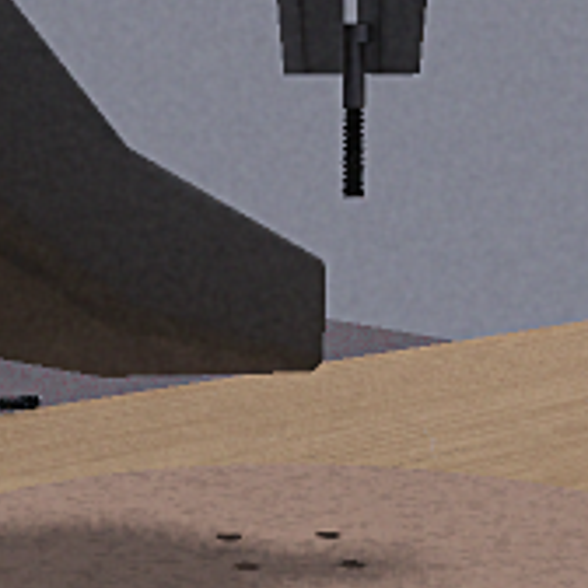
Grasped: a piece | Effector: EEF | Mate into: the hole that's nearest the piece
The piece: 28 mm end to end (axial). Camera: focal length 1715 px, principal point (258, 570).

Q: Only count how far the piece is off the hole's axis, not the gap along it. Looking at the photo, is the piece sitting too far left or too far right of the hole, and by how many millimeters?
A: Too far right, 1.4 mm
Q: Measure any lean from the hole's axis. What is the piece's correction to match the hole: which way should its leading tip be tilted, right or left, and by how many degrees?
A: Left, 2 degrees
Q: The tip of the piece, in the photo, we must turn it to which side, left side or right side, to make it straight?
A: left
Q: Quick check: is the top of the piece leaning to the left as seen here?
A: Yes.
